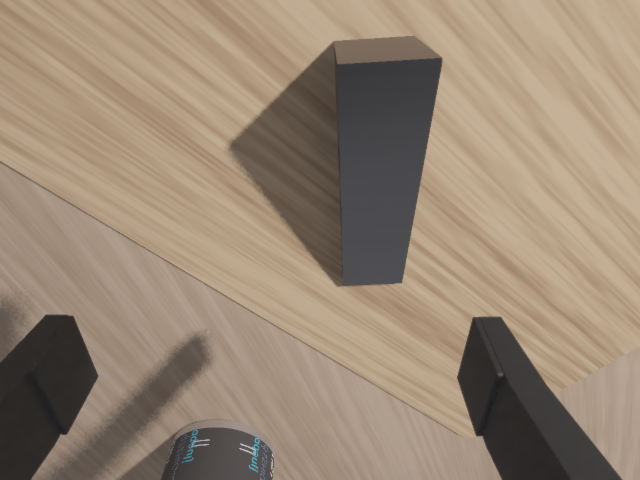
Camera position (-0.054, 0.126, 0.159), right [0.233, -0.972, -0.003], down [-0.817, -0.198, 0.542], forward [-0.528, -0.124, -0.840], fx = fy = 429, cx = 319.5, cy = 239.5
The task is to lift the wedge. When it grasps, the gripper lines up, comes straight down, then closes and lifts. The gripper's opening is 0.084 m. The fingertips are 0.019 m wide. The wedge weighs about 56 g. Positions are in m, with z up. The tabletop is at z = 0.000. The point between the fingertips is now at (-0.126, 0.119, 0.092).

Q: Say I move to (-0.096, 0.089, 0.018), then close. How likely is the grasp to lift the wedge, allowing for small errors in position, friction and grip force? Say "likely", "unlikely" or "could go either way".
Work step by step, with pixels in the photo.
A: Open fingertips: (274, 138) and (522, 139)
Their height above the table: 0.018 m
Way in: clear.
The fingers overlap it by 0.016 m from their tips.
Width at the pads: 0.026 m
Once gripped, the pads press on it head-on.
Weight: about 56 g
Center of mass: (376, 157), 0.009 m horizontally from the middle of where it's gripped
The pads can hold that.
Answer: likely
